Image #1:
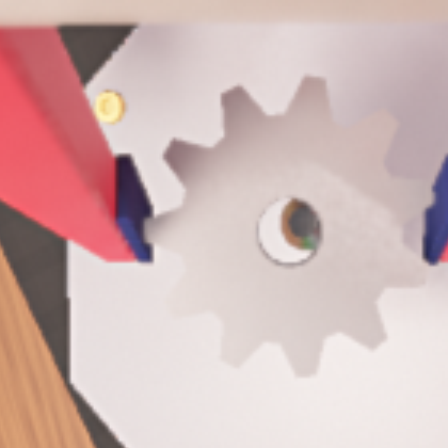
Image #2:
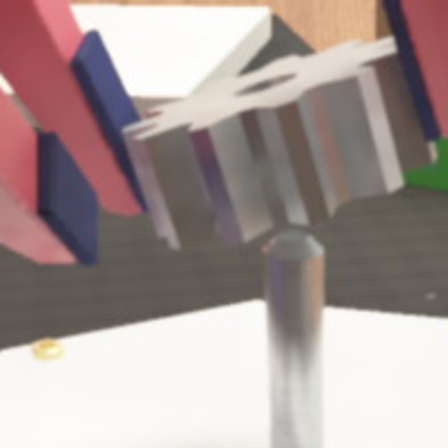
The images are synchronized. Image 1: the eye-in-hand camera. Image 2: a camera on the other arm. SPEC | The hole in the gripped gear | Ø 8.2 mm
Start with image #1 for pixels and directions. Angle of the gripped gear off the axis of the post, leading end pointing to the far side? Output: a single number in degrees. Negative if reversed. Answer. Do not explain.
16
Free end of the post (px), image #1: [302, 223]
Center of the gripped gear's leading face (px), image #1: [289, 230]
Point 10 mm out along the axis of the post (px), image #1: [281, 224]
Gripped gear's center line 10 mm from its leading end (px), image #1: [289, 232]
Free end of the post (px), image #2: [293, 235]
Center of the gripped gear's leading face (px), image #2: [296, 192]
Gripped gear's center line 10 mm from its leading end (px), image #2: [272, 110]
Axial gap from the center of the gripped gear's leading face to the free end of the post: 5 mm
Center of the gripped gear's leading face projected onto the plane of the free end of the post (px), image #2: [297, 233]
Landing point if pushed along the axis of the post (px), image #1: [300, 229]
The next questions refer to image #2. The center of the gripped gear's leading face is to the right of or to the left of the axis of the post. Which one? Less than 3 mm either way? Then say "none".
none
